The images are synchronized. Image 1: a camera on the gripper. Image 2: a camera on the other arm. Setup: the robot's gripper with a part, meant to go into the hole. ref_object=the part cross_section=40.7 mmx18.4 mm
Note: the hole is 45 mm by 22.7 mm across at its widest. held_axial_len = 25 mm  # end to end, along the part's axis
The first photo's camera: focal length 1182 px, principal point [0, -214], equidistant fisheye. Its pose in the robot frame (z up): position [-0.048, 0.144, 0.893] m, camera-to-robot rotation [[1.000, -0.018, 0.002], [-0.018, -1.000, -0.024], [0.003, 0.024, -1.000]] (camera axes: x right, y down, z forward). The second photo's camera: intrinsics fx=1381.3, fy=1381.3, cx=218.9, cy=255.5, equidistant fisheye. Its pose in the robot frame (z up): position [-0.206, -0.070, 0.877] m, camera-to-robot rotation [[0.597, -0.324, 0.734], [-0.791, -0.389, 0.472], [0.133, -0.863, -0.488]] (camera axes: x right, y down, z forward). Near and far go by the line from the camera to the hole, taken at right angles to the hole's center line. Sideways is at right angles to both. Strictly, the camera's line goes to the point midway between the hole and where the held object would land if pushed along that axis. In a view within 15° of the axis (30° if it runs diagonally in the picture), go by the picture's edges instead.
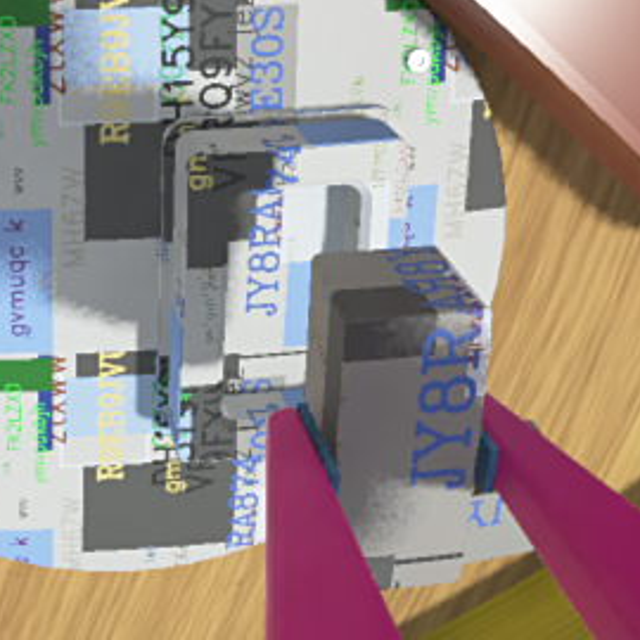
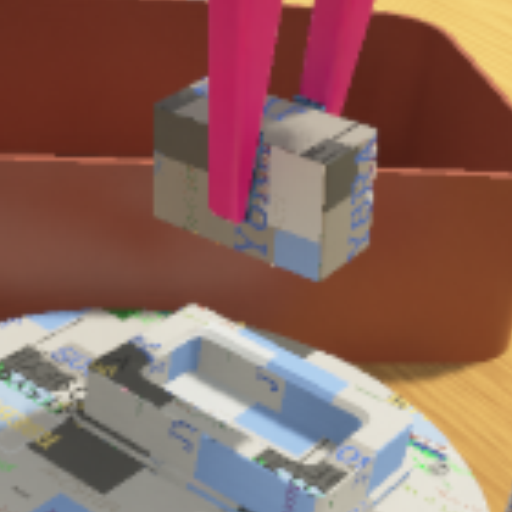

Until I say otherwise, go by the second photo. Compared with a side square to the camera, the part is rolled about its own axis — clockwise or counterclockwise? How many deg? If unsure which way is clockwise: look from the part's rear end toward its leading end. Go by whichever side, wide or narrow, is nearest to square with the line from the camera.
35 deg clockwise
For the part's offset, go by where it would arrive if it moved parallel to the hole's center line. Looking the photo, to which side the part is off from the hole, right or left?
Left
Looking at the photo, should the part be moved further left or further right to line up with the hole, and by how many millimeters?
Further right, 3.9 mm
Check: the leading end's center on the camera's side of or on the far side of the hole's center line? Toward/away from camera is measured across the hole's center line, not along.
far side
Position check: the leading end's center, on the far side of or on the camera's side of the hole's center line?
far side
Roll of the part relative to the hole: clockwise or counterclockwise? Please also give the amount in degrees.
0 deg
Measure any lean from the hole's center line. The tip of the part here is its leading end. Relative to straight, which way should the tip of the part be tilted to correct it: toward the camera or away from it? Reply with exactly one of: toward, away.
toward
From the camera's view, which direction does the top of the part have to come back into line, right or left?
Right
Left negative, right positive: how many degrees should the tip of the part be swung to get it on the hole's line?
-7°
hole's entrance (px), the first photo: [292, 311]
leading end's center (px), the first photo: [367, 379]
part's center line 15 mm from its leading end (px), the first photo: [390, 425]
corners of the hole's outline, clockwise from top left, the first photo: [232, 195], [365, 185], [346, 413], [221, 425]
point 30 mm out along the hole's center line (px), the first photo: [338, 397]
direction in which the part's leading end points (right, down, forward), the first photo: [0.09, 0.06, 0.99]
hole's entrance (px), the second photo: [251, 392]
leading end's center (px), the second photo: [260, 230]
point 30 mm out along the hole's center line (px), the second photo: [273, 269]
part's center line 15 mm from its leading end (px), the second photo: [262, 163]
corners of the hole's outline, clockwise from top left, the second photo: [134, 366], [200, 328], [369, 416], [309, 463]
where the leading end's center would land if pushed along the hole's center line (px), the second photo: [235, 375]
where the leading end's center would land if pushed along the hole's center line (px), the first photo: [307, 279]
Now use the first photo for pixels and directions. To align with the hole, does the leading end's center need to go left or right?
left
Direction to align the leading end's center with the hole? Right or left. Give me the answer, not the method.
left
